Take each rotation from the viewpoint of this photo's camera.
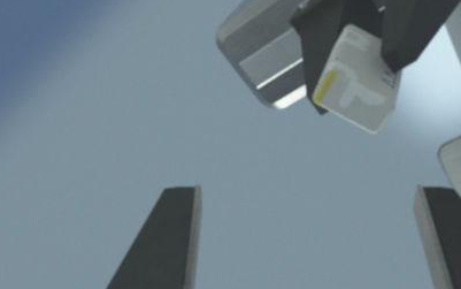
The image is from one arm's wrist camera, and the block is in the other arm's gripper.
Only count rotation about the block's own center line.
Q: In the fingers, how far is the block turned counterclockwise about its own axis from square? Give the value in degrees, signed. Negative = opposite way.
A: 27.0
